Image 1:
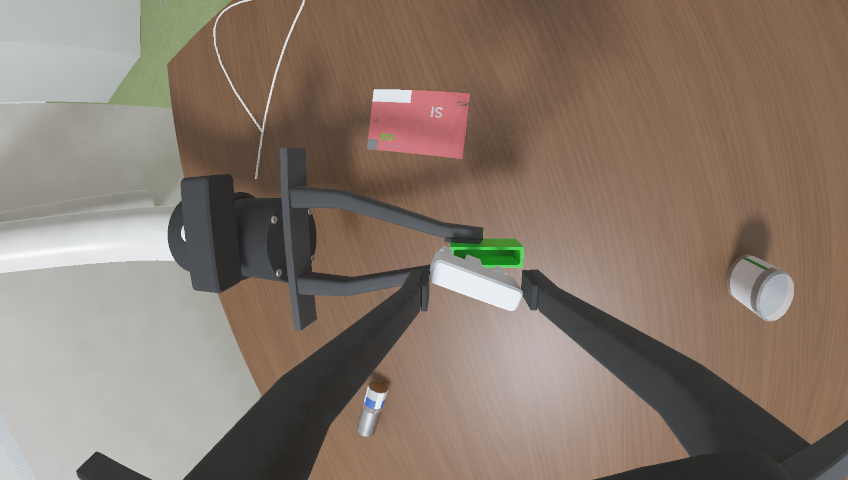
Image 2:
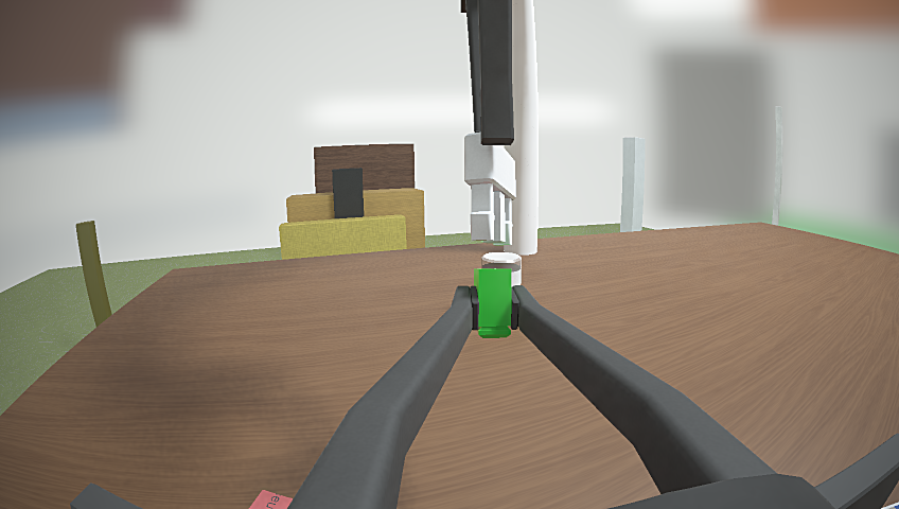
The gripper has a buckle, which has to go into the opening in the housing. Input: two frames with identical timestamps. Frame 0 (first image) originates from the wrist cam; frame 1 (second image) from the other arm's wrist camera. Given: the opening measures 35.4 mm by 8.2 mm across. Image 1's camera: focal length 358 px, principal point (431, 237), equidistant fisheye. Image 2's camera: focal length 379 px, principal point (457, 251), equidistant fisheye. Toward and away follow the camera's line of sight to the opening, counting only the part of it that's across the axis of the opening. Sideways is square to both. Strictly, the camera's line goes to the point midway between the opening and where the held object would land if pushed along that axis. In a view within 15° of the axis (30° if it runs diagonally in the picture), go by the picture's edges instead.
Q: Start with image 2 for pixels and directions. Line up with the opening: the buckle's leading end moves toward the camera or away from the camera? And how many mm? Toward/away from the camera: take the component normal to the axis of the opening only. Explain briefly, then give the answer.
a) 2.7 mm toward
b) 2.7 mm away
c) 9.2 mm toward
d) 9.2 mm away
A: Image 2: leading end at (493, 242), opening at (490, 269)
Image 1: leading end at (470, 263), opening at (487, 257)
Let g be the gap along the axis, d the offset away from image 2's camera, and s the offset to the right in image 2
s ≈ 1.3 mm
In image 2 it looks 9.6 mm out along the axis: 1.0 g = 9.6
In image 1 it looks -8.6 mm across the axis (right is positive): 0.86 d - 0.51 s = -8.6
Solving: g = 9.6 mm, d = -9.2 mm
=> d
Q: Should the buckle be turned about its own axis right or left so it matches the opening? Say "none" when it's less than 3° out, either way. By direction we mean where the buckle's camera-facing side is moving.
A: right
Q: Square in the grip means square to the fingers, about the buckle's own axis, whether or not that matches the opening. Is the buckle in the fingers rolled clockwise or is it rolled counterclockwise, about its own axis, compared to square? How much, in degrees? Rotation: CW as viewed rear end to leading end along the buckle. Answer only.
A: clockwise, 21°
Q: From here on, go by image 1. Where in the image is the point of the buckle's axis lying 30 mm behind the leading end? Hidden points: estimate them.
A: (475, 282)
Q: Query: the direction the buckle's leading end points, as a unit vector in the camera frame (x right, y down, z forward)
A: [0.04, -0.19, 0.98]
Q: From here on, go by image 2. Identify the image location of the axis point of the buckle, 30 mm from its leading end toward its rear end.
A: (492, 163)
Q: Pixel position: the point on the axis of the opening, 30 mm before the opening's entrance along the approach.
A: (489, 193)
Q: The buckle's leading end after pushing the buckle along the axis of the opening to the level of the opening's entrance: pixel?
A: (493, 269)
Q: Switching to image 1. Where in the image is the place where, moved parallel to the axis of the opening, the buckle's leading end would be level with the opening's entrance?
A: (469, 258)
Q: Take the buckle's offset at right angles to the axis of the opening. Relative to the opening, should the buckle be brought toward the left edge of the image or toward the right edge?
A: It should be brought toward the right edge.
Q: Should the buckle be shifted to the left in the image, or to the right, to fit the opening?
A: It should be shifted to the right.
